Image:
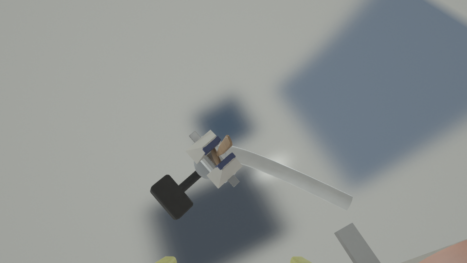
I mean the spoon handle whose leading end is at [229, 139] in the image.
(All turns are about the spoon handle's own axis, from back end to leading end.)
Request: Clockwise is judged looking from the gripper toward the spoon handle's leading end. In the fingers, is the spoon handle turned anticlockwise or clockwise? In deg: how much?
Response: 18° anticlockwise
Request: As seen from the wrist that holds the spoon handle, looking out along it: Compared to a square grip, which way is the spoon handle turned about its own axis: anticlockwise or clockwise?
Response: anticlockwise
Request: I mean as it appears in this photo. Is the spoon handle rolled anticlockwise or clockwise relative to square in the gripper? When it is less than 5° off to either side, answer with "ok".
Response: clockwise
